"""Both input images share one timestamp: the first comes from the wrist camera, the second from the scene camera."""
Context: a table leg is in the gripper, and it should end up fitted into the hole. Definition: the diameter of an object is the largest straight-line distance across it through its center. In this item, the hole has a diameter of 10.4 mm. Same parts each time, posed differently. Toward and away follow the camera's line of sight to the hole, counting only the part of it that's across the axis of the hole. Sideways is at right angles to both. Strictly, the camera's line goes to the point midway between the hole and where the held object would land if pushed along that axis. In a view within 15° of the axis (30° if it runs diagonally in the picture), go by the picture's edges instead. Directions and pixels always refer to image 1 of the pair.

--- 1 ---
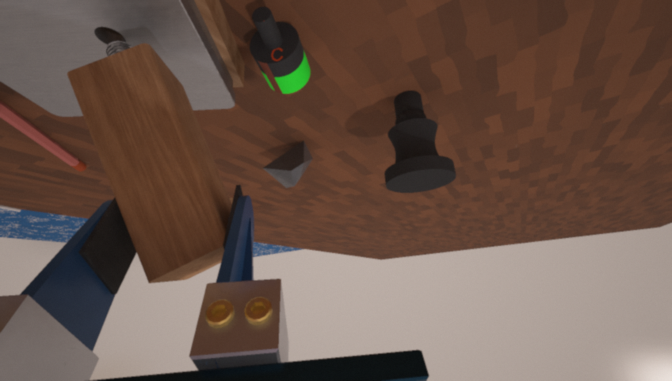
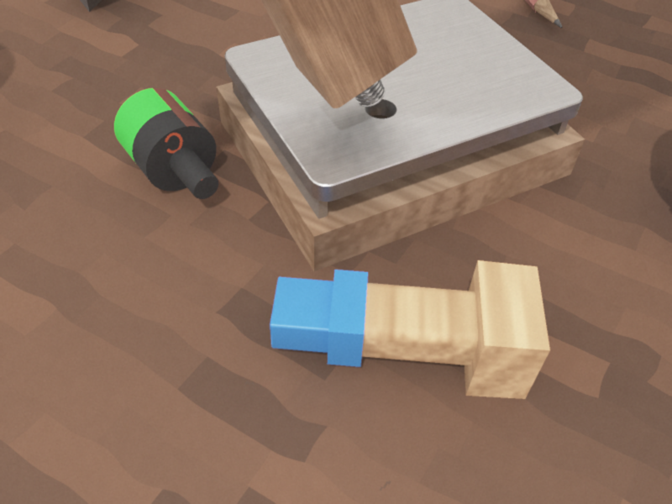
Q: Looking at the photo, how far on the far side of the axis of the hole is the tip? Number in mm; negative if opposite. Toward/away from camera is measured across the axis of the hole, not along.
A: 0.6
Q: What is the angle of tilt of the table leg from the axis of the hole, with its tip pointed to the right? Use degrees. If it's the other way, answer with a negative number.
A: -21
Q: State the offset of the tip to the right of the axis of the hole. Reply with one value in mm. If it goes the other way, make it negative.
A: 3.6
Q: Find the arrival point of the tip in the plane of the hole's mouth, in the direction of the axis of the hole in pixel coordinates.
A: (121, 42)
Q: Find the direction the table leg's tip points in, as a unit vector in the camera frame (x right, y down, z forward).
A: [-0.45, -0.87, 0.19]

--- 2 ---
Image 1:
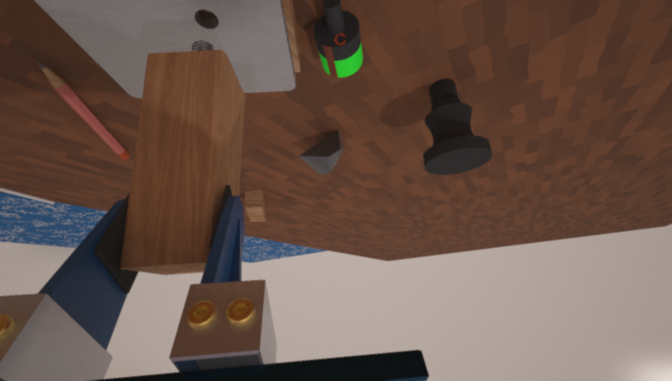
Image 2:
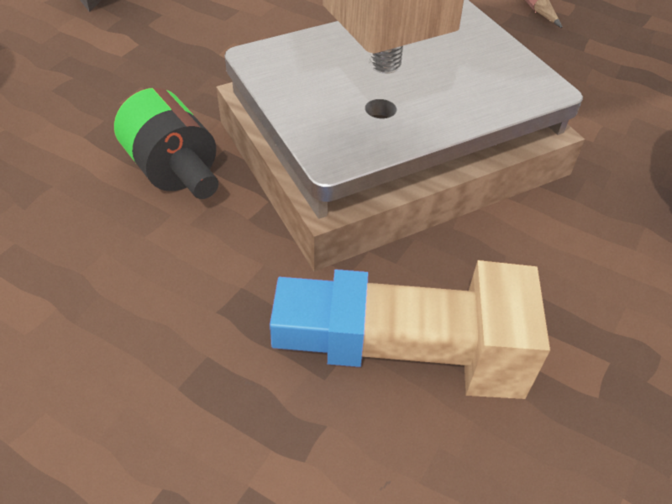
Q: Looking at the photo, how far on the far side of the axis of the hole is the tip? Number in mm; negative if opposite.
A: 0.0
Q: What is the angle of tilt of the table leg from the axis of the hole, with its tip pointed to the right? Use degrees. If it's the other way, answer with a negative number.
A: 0
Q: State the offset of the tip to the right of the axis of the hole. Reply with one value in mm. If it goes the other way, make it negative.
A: 0.0
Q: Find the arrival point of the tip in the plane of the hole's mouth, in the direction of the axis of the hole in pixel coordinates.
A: (206, 19)
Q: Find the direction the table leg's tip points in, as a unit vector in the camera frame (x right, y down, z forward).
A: [-0.07, -0.94, 0.32]

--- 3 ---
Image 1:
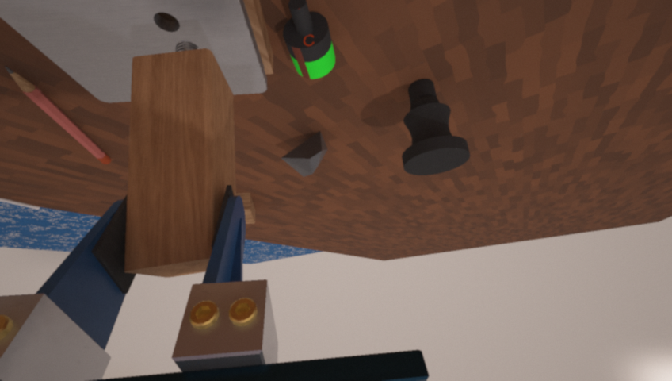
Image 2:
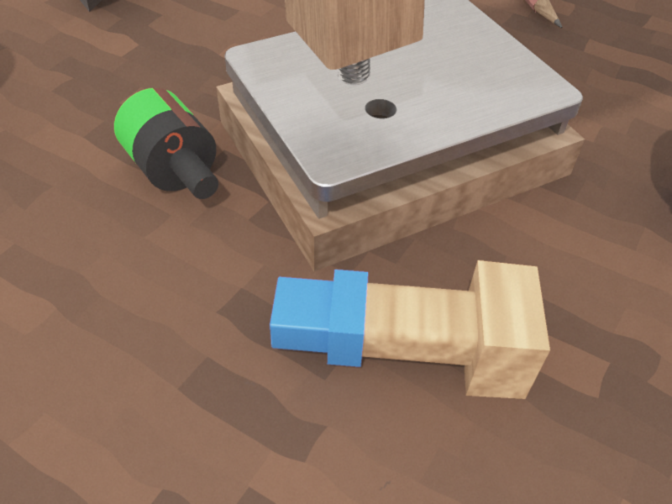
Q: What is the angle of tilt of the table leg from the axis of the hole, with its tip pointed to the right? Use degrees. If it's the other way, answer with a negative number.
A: -4
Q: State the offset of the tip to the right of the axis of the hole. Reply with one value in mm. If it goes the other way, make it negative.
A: 9.3
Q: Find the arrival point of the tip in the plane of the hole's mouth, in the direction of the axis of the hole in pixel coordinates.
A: (190, 23)
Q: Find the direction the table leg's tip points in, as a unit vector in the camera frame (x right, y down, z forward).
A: [-0.15, -0.94, 0.32]

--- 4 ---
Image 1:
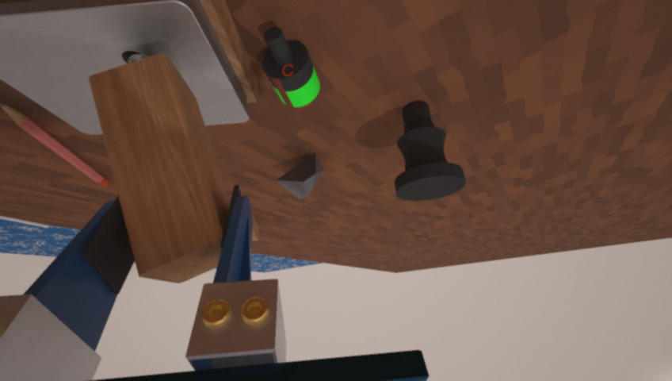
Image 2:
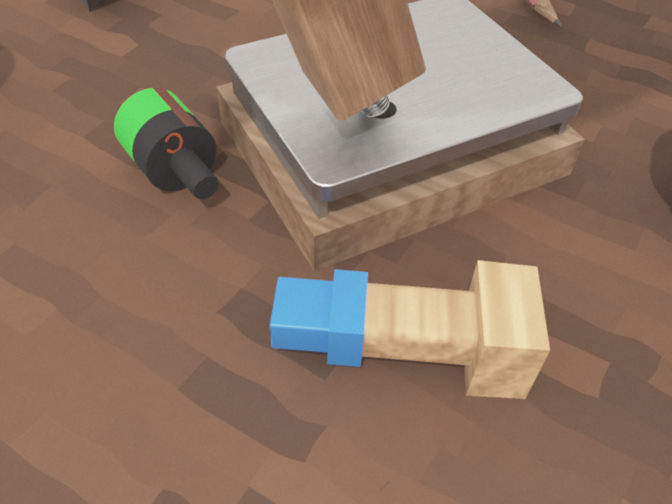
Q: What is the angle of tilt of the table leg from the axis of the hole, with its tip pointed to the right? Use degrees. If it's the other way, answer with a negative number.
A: -16
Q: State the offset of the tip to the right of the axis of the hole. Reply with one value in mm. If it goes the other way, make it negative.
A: 1.8
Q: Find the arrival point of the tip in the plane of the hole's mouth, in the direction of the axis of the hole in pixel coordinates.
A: (141, 59)
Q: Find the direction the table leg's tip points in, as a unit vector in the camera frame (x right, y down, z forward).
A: [-0.42, -0.85, 0.32]

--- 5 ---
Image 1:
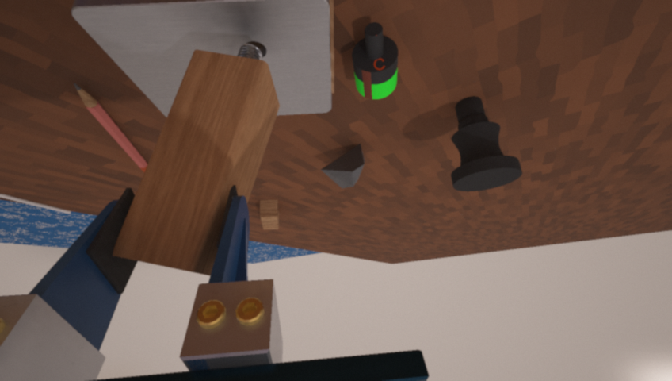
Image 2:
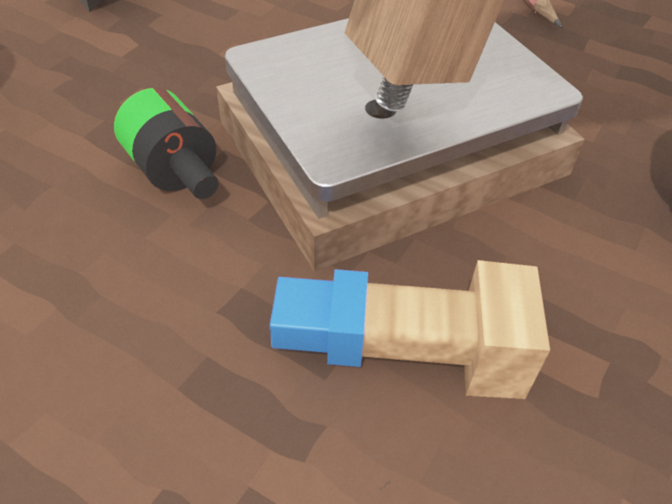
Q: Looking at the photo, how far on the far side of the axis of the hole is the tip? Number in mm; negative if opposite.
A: -3.8
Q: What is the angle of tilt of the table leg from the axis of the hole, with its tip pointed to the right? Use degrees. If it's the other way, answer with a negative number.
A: 14
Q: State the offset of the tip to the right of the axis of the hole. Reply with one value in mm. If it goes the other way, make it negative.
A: -1.6
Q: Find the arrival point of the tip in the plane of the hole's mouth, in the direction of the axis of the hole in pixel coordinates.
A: (251, 43)
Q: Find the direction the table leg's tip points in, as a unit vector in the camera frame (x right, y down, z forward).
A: [0.19, -0.92, 0.33]
